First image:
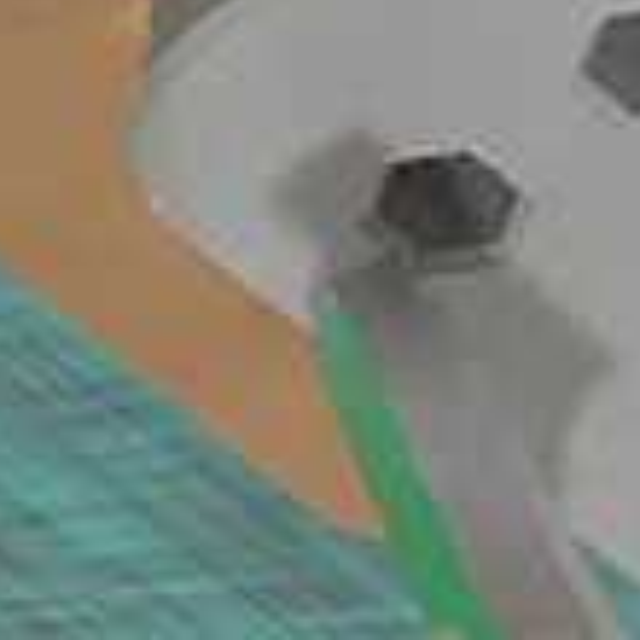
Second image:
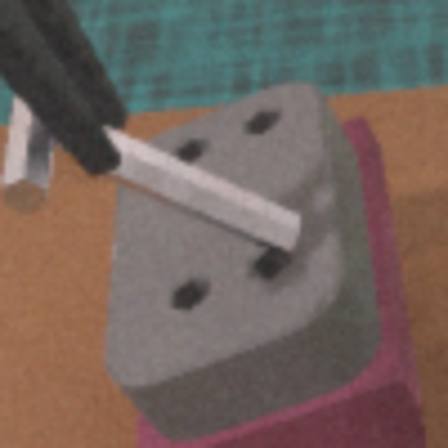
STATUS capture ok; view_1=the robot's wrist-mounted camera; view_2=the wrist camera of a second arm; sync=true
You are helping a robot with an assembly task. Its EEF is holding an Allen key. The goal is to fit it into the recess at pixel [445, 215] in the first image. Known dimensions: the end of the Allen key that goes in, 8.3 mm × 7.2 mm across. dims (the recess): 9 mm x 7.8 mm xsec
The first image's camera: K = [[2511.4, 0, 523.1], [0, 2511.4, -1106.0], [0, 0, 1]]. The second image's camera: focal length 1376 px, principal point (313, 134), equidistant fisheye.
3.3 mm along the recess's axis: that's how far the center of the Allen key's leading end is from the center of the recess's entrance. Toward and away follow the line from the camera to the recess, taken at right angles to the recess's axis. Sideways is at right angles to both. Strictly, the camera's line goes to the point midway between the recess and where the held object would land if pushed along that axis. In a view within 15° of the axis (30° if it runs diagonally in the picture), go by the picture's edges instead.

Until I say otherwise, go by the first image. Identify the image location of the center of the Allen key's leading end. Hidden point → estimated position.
(372, 319)
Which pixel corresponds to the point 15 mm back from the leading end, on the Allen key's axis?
(443, 463)
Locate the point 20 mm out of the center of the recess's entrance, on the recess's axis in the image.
(426, 546)
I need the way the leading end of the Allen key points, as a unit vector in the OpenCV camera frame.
[-0.31, 0.03, 0.95]
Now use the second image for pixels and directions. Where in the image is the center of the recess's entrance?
(268, 261)
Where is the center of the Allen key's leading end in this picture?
(291, 235)
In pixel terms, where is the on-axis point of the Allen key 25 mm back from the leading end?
(175, 184)
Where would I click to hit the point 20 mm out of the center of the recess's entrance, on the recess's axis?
(219, 187)
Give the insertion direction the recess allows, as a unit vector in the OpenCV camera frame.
[0.42, 0.71, 0.57]
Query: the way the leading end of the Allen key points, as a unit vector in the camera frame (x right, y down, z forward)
[0.81, 0.40, 0.43]
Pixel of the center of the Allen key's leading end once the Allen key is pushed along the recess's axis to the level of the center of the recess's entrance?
(298, 247)
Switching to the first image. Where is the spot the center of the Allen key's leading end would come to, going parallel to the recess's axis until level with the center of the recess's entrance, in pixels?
(377, 270)
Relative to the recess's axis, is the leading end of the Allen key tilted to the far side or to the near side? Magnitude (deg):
25 degrees to the far side
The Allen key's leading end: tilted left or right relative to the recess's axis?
left
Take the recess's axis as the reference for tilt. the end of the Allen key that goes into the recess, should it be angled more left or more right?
right
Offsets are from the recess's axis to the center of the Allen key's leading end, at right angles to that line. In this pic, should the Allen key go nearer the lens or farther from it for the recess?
Nearer
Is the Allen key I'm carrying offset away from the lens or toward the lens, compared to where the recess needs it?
It's offset away from the lens.
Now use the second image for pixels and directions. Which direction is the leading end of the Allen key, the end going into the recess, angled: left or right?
right
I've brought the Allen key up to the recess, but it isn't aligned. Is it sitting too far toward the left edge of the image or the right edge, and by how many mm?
The right edge, 6.1 mm
